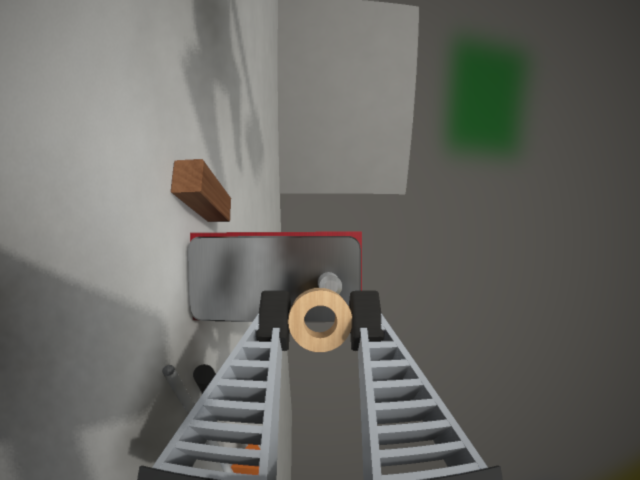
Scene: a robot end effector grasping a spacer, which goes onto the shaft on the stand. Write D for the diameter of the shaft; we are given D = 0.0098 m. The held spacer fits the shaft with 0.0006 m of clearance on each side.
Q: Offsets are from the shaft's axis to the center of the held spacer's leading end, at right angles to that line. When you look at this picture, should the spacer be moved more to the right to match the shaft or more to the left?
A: right
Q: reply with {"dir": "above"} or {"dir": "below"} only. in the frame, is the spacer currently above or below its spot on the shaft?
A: {"dir": "below"}
